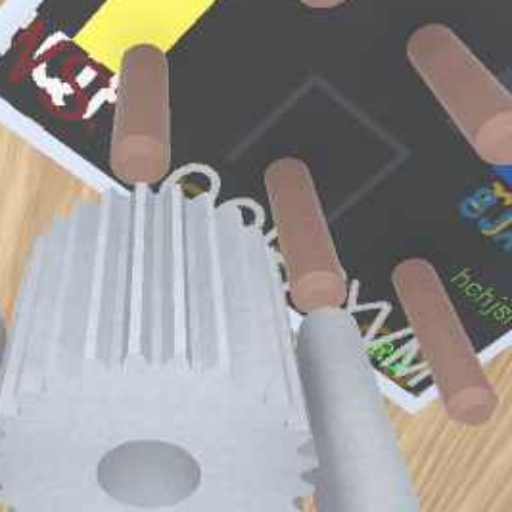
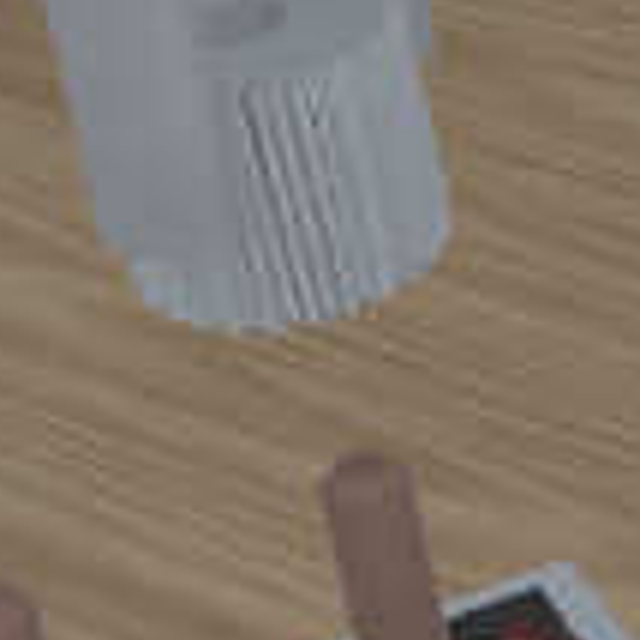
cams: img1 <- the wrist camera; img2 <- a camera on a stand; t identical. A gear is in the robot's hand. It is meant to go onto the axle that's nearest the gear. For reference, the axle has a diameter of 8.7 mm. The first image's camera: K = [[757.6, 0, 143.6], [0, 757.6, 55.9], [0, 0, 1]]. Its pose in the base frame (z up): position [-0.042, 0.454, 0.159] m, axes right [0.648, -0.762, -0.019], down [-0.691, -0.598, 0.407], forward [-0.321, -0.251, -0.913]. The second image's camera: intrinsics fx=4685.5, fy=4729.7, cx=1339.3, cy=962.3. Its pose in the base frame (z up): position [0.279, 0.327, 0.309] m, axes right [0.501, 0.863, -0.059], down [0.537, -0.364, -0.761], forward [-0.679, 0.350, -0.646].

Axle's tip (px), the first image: x=139, y=167
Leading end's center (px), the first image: x=152, y=287
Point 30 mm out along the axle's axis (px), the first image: x=132, y=321
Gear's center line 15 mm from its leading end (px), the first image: x=150, y=401
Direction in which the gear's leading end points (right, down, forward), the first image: [0.02, -0.44, 0.90]
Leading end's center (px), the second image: x=294, y=248
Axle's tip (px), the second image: x=360, y=464
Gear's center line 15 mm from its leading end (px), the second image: x=254, y=98
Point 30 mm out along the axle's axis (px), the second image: x=295, y=182
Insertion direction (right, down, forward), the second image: [0.06, 0.76, 0.65]
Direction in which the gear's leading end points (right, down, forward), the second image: [0.09, 0.77, 0.63]
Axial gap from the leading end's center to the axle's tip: 24 mm
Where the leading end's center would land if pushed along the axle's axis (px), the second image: x=348, y=475
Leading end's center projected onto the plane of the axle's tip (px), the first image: x=153, y=169

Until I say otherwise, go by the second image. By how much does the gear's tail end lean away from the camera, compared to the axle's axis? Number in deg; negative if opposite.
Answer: 1

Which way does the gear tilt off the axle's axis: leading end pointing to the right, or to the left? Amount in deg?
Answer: 2° right

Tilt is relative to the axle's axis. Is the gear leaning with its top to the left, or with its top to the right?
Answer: Top to the left

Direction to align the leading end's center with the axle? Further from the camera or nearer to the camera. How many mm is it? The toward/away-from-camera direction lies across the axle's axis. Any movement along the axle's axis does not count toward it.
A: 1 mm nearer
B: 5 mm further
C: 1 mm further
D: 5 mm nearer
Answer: C

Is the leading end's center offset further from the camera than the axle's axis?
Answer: No
